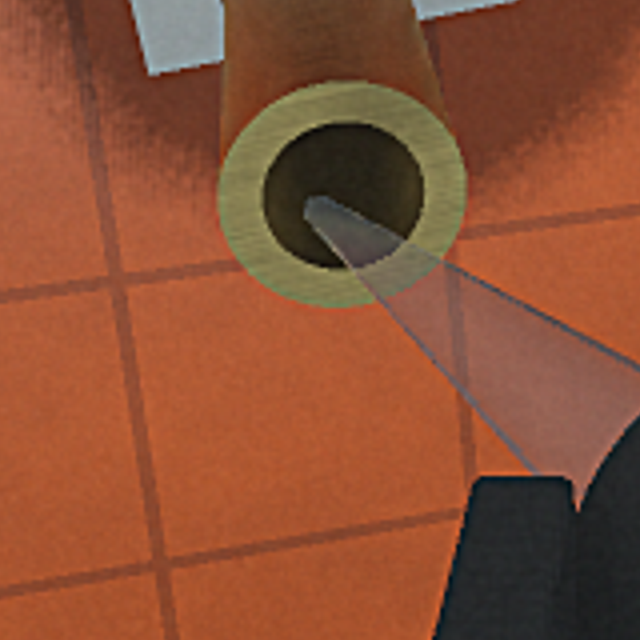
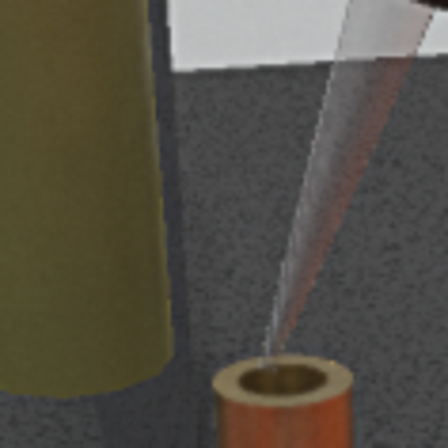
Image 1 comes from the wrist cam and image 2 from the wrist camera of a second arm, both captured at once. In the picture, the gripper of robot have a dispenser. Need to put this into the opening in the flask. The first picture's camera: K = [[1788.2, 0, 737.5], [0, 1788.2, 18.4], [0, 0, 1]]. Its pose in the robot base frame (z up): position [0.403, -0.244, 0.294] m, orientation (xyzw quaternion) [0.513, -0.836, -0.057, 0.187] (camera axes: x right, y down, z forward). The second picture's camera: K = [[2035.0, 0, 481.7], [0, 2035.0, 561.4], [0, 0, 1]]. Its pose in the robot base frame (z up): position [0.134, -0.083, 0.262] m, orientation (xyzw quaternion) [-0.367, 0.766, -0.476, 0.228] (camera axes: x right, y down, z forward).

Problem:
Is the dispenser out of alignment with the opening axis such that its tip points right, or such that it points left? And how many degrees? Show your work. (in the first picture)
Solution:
Tip at [317, 209]
30 mm back along its center line: [507, 358]
If it were straight, that would be at [335, 398]
The difference has a component of 176.5 px right
At about 16.36 px/mm, that's 176.5 / 16.36 = 10.8 mm
Its rear end leans asin(10.8 / 30) = 21° that way, so its tip points left
Answer: left, 21°
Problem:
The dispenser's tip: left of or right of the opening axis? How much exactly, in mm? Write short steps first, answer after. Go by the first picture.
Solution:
Tip at [317, 209], opening at [344, 196]
Gap along the axis ≈ 1.9 mm
Pushed straight in, it lands at [316, 199]
Its miss has a component of 28.2 px left
Scale that way ≈ 13.23 px/mm
Offset = 28.2 / 13.23 = 2.1 mm
Answer: left, 2.1 mm
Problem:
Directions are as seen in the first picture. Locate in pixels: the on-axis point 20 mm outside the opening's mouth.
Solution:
[359, 308]
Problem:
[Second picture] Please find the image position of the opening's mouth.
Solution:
[283, 379]
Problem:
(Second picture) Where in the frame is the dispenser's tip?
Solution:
[266, 368]
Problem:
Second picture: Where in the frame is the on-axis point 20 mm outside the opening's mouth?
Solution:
[276, 237]
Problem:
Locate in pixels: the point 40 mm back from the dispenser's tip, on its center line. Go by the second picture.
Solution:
[364, 84]
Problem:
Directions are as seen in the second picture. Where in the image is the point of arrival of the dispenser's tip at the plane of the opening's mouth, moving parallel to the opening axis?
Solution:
[267, 381]
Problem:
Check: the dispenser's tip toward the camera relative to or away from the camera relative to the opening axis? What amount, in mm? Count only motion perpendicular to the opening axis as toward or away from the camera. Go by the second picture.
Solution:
toward, 0.3 mm
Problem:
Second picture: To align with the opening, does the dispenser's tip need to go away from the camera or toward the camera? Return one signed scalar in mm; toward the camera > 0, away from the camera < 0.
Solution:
-0.3
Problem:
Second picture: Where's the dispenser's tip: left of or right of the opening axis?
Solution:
left
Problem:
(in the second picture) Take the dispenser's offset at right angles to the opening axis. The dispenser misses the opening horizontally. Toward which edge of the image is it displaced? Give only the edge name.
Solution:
left
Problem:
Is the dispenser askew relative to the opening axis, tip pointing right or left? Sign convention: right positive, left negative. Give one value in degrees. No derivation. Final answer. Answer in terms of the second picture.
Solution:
-21
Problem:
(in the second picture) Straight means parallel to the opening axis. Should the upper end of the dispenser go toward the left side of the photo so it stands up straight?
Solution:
Yes
